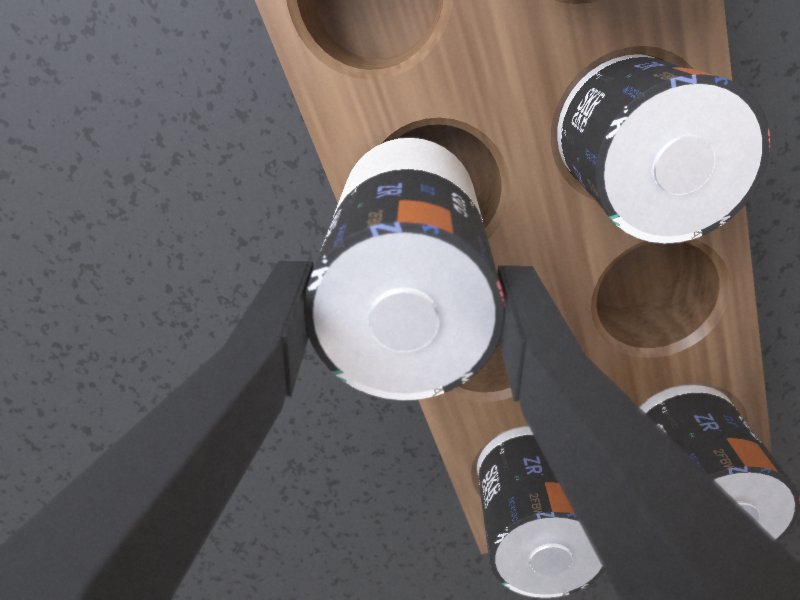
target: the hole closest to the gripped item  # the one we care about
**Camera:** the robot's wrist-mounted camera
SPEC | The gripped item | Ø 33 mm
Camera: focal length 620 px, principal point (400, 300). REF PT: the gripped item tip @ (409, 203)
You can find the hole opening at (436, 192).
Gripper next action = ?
Shift the gripped item 7.0 mm to the right and 1.5 mm nearer to the camera. Then slide it straight in.
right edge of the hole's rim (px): (502, 189)
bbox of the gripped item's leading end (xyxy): [343, 137, 474, 263]
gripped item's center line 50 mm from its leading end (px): (405, 289)
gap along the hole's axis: 3.2 mm
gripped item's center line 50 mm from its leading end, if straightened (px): (407, 290)
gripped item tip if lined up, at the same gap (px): (436, 196)
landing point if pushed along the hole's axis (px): (409, 199)
